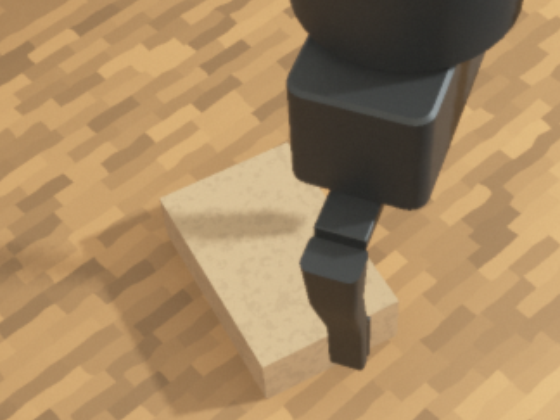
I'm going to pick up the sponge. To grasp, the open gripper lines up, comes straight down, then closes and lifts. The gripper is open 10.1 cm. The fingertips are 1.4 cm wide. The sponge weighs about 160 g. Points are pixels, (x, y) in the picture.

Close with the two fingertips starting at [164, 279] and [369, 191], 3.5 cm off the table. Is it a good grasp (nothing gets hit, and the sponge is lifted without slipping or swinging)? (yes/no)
no
